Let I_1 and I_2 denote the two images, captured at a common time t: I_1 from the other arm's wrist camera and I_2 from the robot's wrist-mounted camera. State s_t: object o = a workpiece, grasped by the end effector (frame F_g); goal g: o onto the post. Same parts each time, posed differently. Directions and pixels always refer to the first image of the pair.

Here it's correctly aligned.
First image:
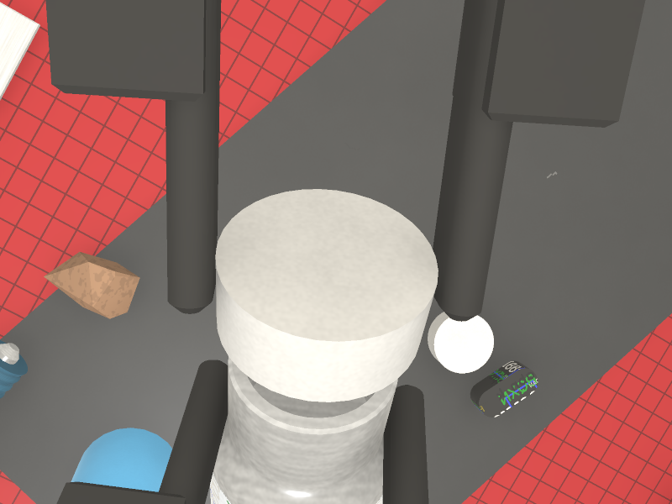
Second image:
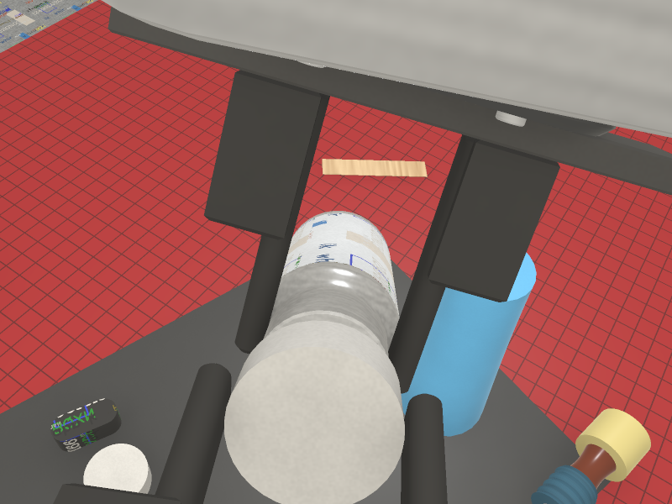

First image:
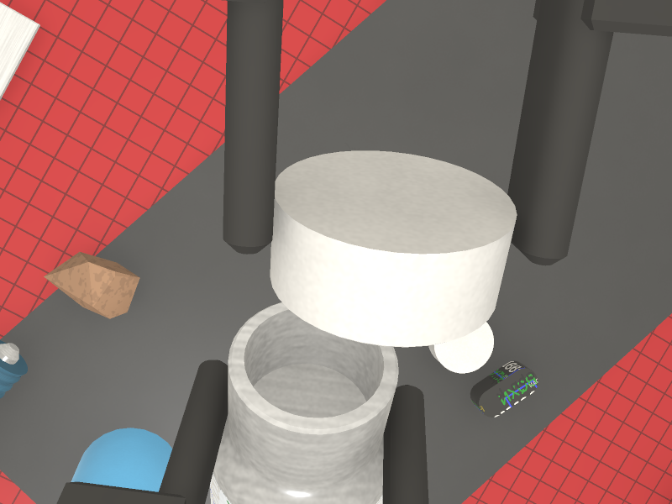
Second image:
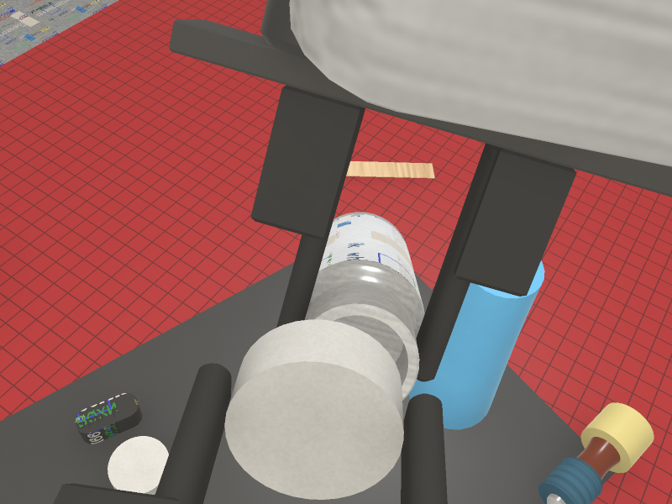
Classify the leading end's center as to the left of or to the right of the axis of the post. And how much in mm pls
7.7 mm right

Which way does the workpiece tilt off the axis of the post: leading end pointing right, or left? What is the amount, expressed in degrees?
3° right
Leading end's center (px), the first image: x=383, y=279
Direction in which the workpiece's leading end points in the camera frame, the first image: [-0.08, 0.87, 0.49]
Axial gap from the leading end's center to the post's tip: 20.6 mm

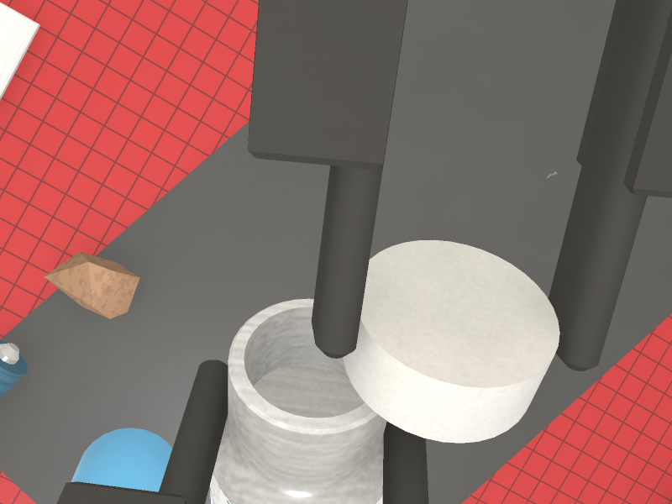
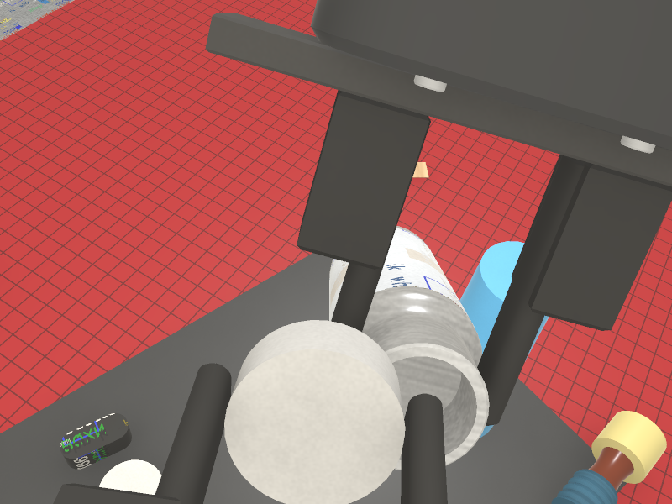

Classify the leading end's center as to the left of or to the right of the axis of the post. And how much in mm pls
18.5 mm right

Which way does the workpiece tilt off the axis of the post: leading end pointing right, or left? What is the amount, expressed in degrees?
1° left
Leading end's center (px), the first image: x=437, y=361
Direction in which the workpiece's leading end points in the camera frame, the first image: [-0.13, 0.76, 0.63]
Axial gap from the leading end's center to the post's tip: 1.4 mm
